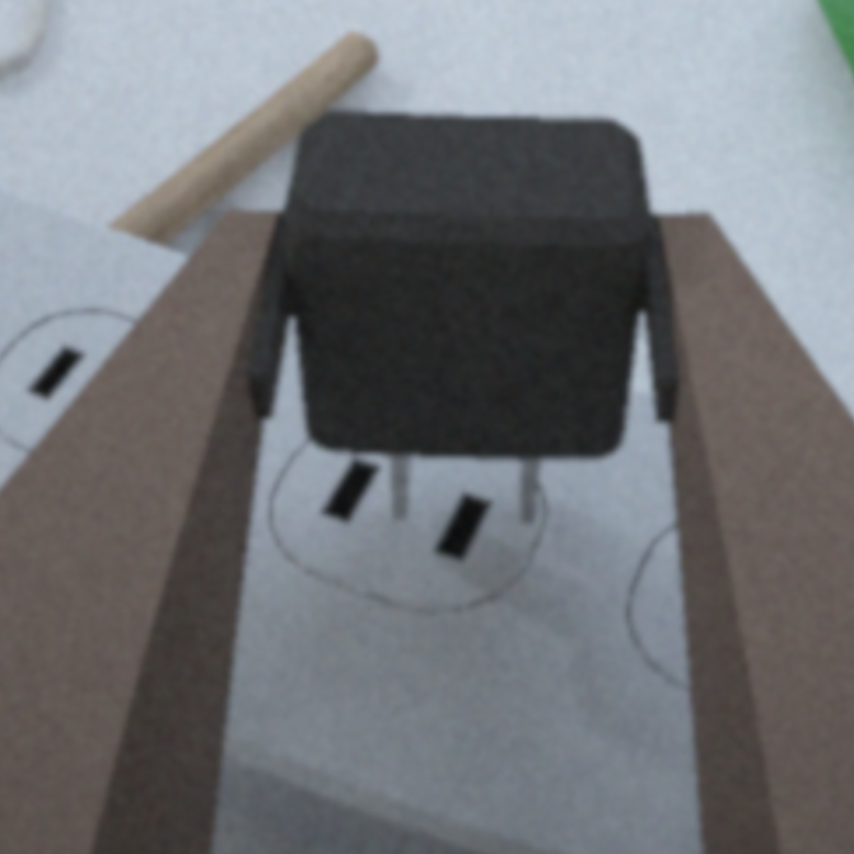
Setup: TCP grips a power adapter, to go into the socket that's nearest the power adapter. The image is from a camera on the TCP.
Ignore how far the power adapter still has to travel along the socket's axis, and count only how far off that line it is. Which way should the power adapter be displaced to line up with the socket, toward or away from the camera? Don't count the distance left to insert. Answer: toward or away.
away
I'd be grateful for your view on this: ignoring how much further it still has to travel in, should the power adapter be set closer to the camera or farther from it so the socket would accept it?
farther
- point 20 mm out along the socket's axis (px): (387, 399)
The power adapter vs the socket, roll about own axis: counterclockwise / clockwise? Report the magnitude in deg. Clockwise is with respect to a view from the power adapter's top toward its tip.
counterclockwise, 20.8°
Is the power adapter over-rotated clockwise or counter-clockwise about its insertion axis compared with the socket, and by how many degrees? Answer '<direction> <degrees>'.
counter-clockwise 20.8
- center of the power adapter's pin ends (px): (464, 500)
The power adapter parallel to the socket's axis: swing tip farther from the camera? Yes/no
yes
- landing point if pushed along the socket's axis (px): (466, 512)
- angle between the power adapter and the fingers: 92.1°
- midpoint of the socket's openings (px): (406, 508)
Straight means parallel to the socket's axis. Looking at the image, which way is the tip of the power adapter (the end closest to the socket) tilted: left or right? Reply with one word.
left
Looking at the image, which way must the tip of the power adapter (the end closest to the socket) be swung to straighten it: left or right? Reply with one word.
right
